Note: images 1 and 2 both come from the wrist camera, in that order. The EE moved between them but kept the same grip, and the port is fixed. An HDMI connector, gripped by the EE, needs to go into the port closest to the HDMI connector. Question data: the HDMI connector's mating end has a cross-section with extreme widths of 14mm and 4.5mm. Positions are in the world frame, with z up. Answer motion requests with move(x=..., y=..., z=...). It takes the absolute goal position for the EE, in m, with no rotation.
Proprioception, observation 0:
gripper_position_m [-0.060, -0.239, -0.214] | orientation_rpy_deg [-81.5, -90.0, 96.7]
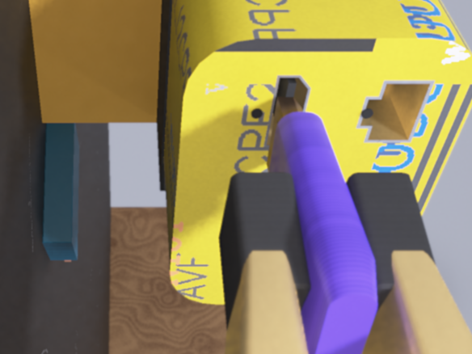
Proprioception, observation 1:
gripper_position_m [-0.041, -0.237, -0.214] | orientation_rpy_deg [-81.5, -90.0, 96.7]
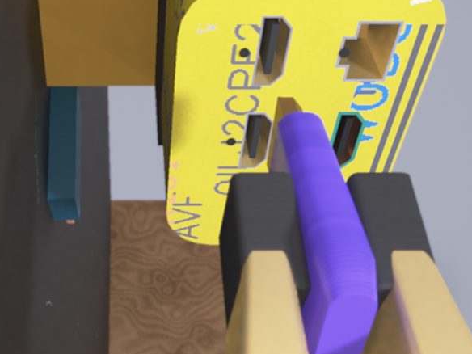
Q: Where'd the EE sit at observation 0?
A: [-0.060, -0.239, -0.214]
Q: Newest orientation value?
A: [-81.5, -90.0, 96.7]
